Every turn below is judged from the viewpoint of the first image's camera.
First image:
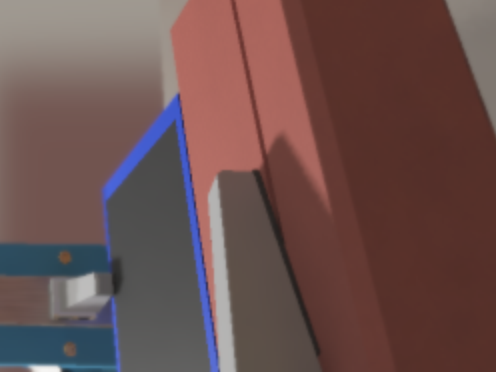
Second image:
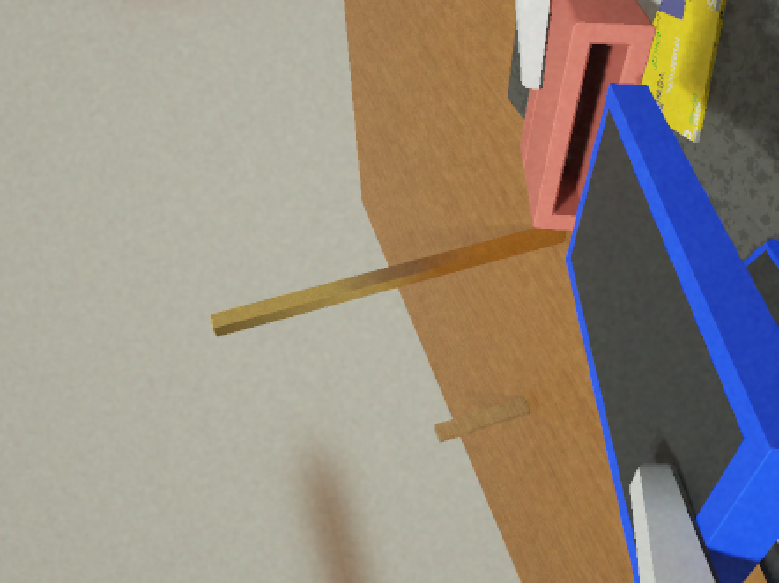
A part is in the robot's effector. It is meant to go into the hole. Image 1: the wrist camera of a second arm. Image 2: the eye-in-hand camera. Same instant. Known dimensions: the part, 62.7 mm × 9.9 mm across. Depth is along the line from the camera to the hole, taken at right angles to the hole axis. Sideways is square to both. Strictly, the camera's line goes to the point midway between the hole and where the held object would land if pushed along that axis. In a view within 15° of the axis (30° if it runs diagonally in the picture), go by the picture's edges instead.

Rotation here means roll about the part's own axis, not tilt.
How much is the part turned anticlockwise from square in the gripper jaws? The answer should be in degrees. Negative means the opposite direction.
0
